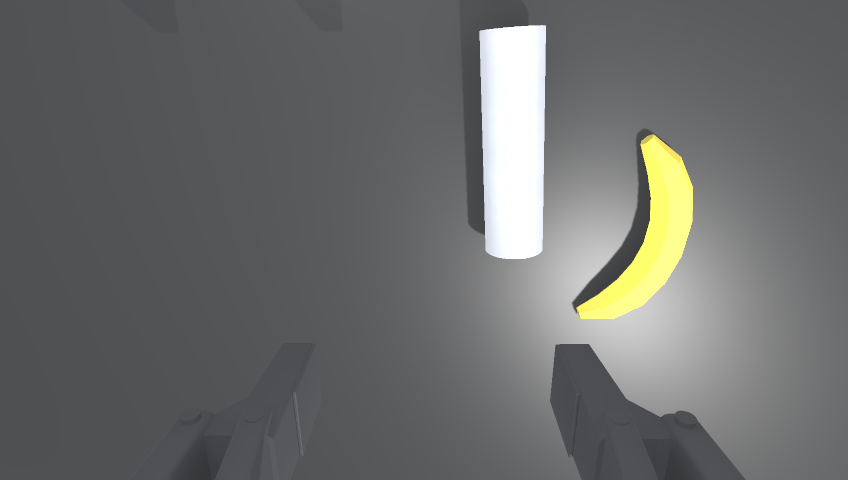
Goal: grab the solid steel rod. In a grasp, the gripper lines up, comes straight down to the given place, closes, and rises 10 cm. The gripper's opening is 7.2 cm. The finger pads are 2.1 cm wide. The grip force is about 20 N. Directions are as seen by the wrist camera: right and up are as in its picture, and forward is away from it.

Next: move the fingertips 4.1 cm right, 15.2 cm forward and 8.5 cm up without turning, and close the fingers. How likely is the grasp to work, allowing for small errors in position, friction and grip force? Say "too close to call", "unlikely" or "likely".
likely

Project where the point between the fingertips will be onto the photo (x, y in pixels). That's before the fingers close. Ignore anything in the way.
(495, 169)
